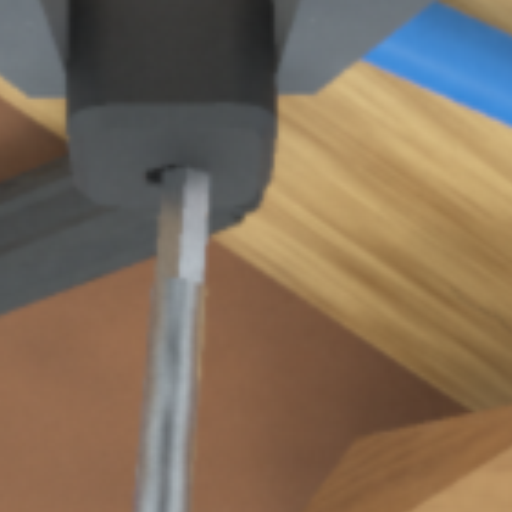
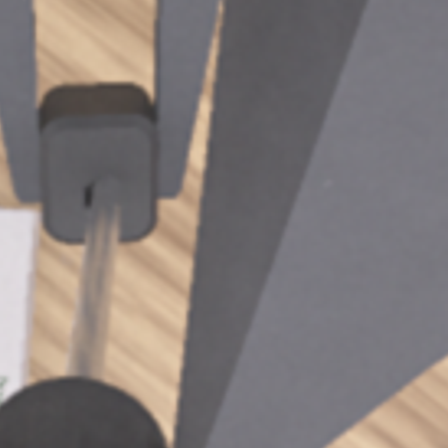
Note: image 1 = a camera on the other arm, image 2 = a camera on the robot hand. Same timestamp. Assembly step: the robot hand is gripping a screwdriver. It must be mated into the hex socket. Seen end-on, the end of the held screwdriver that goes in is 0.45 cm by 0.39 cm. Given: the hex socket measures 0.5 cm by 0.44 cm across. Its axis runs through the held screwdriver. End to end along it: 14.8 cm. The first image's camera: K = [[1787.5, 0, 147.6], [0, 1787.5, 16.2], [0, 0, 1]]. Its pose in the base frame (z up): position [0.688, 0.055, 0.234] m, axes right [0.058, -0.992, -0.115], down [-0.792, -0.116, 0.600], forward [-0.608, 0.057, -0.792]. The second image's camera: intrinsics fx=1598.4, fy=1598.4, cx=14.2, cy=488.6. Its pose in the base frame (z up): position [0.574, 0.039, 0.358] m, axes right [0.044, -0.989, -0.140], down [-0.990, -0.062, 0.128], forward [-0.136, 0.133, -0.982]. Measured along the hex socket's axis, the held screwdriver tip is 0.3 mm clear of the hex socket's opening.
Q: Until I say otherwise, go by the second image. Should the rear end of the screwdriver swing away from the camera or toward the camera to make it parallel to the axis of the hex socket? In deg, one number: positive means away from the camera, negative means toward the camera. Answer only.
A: +1.0
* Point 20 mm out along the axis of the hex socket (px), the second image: (104, 252)
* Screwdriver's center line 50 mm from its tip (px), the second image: (88, 342)
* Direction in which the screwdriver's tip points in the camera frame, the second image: [0.10, -0.52, 0.85]
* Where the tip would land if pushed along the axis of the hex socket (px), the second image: (108, 187)
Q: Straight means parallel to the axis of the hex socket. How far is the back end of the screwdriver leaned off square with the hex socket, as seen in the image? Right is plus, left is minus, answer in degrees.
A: -4.7°
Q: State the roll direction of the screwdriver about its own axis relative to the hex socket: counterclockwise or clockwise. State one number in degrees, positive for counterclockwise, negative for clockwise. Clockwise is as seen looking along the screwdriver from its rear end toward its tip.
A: 0.0
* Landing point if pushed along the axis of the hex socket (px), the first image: (187, 171)
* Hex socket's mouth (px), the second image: (99, 196)
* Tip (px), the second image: (108, 188)
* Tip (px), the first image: (187, 174)
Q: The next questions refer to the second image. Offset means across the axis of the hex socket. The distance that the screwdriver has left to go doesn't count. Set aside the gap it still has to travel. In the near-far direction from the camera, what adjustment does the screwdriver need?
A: Move it farther from the camera.
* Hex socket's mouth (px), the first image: (172, 177)
